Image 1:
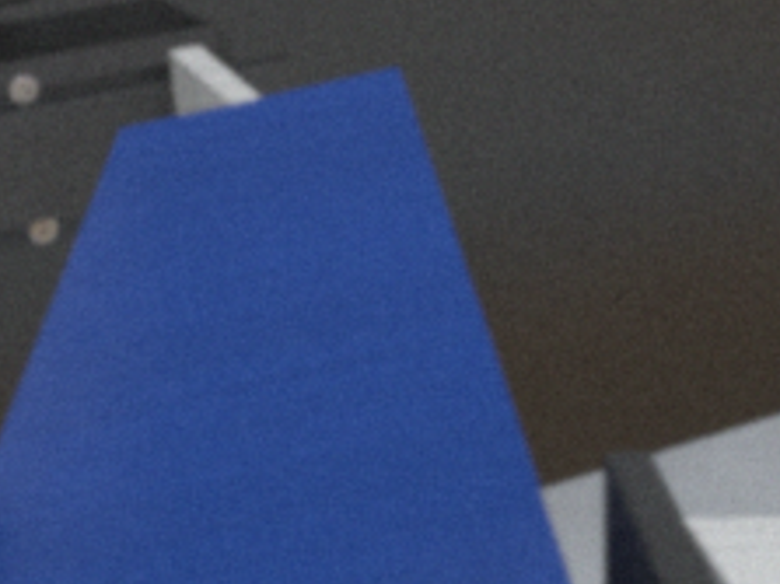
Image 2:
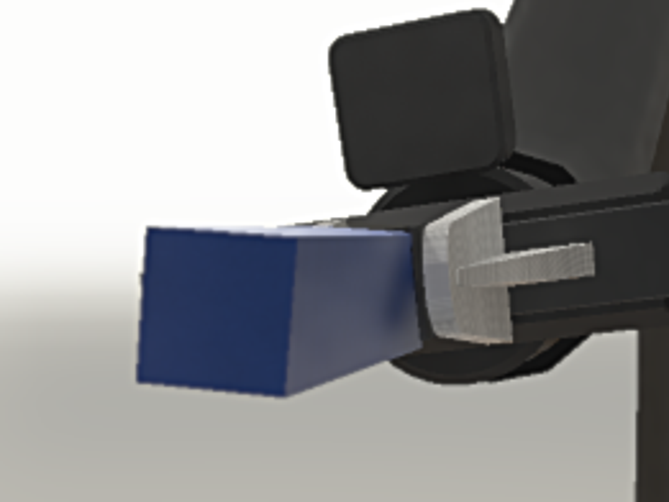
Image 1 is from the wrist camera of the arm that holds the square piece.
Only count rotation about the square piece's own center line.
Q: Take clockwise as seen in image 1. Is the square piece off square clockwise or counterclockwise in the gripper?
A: counterclockwise
